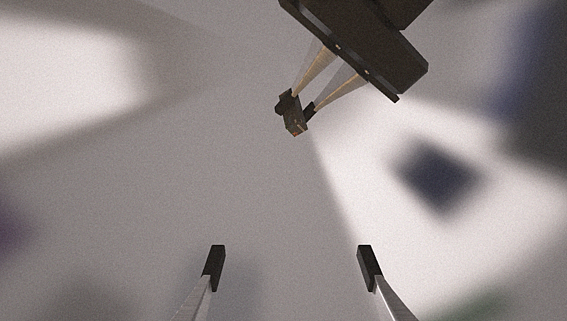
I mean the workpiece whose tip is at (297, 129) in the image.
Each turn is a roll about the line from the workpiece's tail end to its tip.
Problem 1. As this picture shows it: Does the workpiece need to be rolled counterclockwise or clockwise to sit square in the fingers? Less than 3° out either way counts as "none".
counterclockwise
